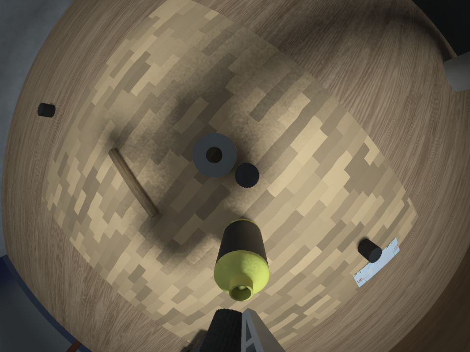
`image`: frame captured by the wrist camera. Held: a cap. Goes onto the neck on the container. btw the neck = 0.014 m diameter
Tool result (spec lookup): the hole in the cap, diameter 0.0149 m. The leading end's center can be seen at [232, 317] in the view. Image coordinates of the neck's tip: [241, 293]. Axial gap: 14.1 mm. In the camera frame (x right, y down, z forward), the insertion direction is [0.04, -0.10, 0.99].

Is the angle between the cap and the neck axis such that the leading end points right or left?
right
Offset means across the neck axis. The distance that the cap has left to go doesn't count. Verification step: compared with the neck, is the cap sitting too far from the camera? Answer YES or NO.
YES
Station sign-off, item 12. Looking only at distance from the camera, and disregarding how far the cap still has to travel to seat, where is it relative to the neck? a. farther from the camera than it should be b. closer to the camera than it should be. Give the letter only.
a
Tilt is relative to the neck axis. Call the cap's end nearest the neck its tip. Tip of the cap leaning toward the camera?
Yes
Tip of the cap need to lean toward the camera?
No
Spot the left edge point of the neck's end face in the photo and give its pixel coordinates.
[228, 292]
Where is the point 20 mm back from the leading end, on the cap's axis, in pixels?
[221, 349]
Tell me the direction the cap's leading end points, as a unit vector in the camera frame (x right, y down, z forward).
[0.25, -0.34, 0.91]
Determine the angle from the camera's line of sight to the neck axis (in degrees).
42 deg
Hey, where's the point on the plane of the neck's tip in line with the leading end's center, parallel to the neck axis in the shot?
[233, 300]
